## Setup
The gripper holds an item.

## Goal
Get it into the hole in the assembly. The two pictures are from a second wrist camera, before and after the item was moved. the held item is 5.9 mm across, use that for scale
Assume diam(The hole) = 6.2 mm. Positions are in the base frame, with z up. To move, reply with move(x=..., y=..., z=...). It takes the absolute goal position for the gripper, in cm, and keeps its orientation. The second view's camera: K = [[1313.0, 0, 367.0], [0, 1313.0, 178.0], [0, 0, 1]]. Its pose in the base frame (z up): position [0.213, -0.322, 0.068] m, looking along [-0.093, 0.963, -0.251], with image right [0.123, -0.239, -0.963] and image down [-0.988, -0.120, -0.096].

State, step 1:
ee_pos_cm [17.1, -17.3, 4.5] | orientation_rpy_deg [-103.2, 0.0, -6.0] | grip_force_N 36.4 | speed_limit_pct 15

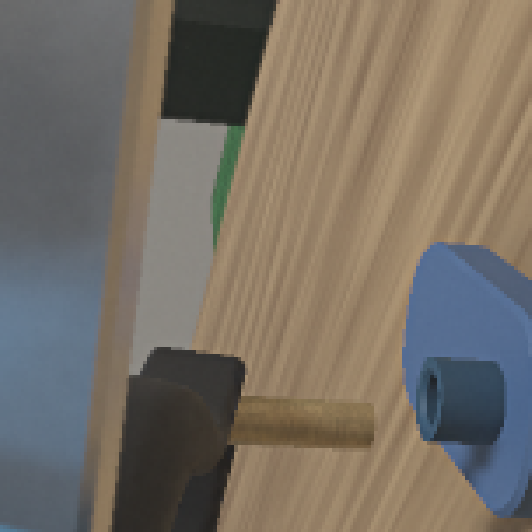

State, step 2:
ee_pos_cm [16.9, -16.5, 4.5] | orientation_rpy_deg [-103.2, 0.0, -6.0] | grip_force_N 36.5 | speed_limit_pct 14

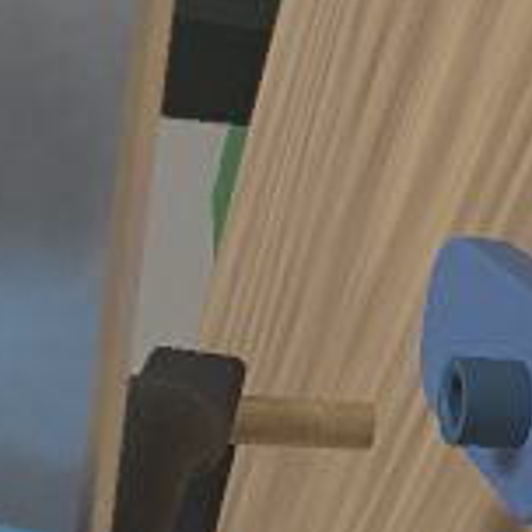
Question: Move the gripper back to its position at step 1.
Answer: move(x=17.1, y=-17.3, z=4.5)

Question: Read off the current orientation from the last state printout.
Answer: [-103.2, 0.0, -6.0]
